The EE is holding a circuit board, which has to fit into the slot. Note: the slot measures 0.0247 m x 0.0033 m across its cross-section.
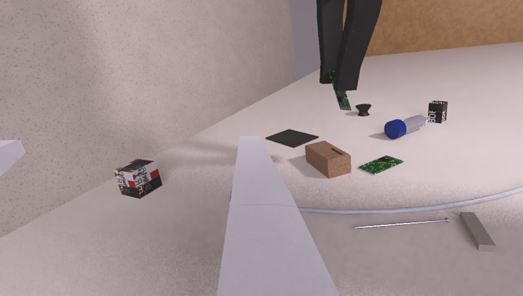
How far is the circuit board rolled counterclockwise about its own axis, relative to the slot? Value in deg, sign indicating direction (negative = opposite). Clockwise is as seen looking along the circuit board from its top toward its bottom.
-4

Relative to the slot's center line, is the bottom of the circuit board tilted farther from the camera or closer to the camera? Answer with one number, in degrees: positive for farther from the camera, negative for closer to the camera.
-3

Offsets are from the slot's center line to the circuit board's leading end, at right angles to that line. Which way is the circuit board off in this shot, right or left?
It's off to the right.

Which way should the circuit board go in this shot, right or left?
It should go left.

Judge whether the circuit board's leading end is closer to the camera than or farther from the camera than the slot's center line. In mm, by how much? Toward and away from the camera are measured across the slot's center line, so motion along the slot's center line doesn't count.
Unclear from this view: probably between 3.0 mm closer and 10.0 mm farther. A closer look or another angle would help.

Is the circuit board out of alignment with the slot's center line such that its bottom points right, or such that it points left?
right

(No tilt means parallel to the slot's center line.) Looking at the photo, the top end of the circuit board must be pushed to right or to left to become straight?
right
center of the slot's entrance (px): (335, 150)
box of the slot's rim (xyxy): [328, 147, 343, 154]
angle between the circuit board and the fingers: 23 degrees
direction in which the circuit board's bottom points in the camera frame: [0.36, 0.90, 0.23]
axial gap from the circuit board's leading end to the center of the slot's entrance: 43.9 mm
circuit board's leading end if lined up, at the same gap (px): (333, 112)
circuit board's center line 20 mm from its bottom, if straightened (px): (345, 91)
